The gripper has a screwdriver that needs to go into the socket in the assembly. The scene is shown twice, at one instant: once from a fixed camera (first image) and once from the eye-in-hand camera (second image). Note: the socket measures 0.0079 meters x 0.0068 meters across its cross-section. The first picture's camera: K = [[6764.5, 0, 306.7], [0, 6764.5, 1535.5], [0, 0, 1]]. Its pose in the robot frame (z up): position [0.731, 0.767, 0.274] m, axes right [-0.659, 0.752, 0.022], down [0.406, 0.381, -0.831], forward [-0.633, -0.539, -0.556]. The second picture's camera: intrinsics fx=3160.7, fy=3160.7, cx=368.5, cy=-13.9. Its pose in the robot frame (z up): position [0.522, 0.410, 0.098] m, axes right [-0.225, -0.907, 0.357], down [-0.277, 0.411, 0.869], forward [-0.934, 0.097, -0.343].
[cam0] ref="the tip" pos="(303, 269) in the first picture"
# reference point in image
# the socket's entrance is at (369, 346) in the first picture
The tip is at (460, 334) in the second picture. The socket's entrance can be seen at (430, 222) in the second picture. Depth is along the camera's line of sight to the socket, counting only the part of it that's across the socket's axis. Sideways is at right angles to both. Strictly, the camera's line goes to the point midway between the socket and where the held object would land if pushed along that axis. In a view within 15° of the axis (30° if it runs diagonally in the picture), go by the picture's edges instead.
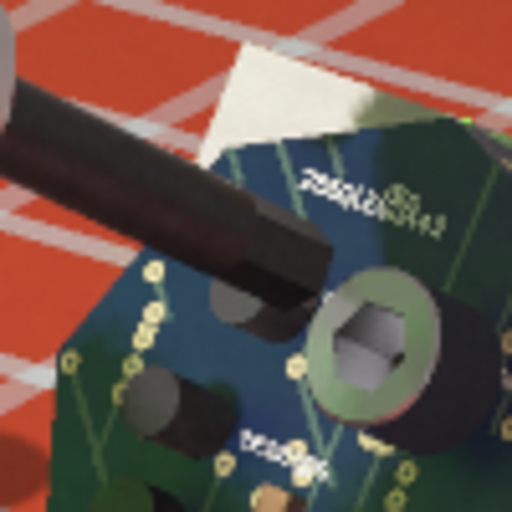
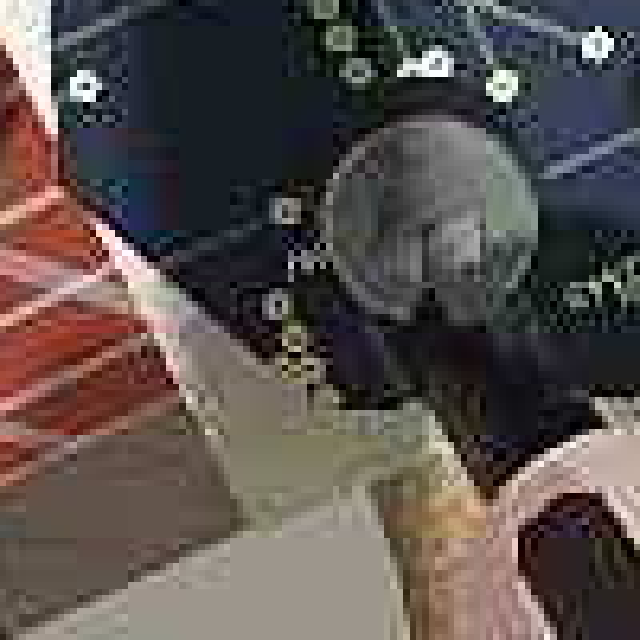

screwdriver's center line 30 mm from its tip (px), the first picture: (51, 147)
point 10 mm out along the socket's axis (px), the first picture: (303, 314)
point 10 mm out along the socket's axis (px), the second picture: (434, 276)
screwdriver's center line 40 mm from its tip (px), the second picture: (620, 578)
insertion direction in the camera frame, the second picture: [-0.01, -0.24, 0.97]
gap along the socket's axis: 12.1 mm
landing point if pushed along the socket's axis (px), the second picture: (453, 266)
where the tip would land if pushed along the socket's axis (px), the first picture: (382, 308)
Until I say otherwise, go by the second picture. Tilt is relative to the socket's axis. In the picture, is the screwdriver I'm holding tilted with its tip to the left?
Yes
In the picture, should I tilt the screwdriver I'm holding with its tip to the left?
No
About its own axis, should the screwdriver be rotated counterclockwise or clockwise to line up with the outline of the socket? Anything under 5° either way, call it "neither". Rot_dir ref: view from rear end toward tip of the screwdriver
counterclockwise
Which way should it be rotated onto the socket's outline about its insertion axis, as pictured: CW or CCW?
CCW
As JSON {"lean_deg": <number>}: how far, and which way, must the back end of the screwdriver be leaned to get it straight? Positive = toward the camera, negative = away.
{"lean_deg": -2.9}
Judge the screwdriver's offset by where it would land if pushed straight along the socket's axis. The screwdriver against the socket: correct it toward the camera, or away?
toward the camera
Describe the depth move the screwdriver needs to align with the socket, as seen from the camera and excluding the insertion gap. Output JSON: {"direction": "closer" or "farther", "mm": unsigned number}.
{"direction": "closer", "mm": 3.0}
